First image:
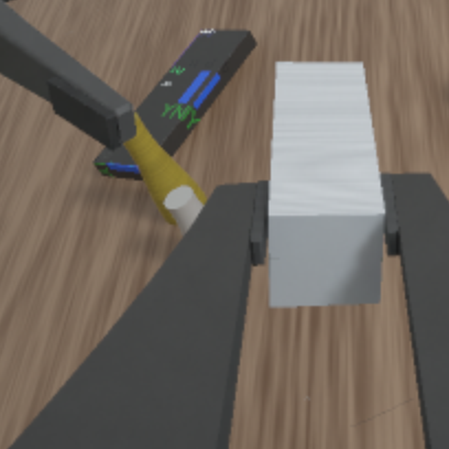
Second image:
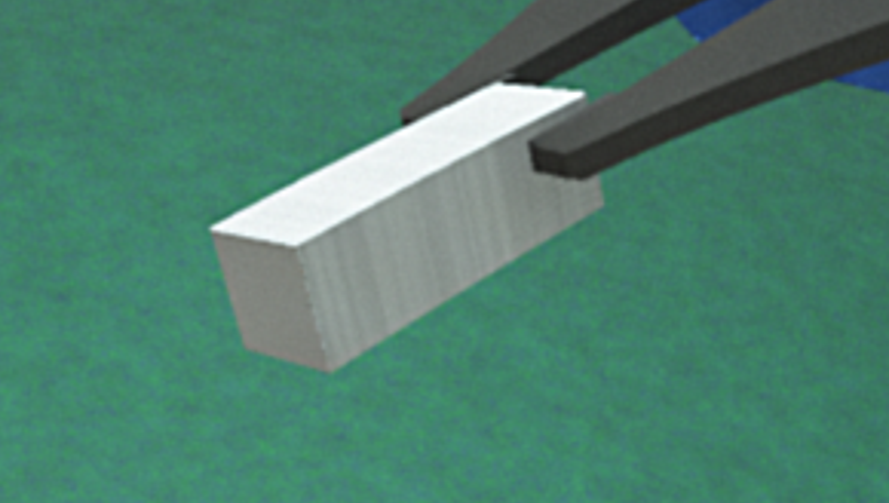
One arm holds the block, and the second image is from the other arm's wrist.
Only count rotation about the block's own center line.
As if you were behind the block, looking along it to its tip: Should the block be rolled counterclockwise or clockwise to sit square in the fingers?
counterclockwise

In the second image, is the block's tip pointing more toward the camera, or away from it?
toward

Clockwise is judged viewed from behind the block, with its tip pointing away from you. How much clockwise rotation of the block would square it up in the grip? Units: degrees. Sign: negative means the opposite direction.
-4.1
